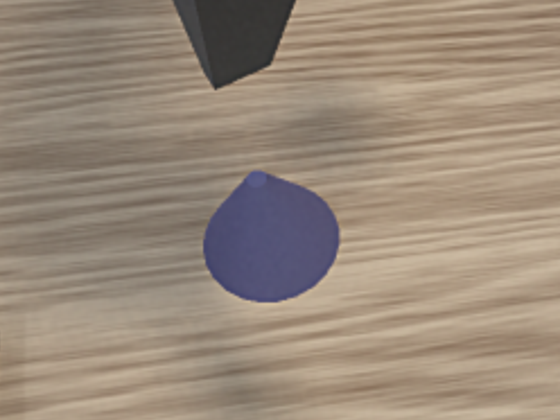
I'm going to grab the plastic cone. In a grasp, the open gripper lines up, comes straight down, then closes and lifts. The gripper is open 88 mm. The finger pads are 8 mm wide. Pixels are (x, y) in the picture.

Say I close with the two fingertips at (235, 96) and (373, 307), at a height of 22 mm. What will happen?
It slips out as the fingers close.
